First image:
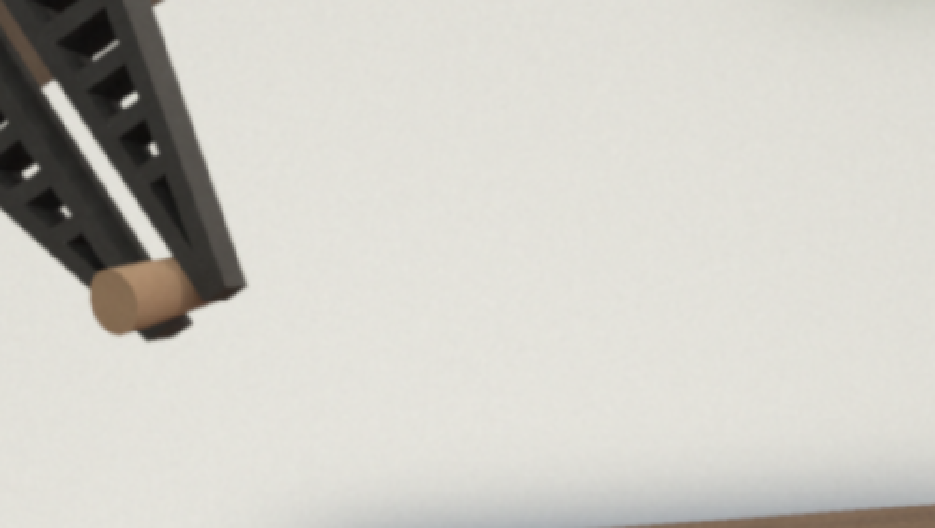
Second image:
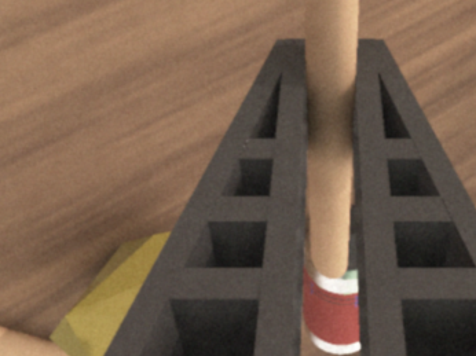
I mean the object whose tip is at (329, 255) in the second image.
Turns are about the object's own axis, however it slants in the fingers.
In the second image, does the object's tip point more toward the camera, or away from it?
away
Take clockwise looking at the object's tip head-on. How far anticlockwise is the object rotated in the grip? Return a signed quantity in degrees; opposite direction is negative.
-18
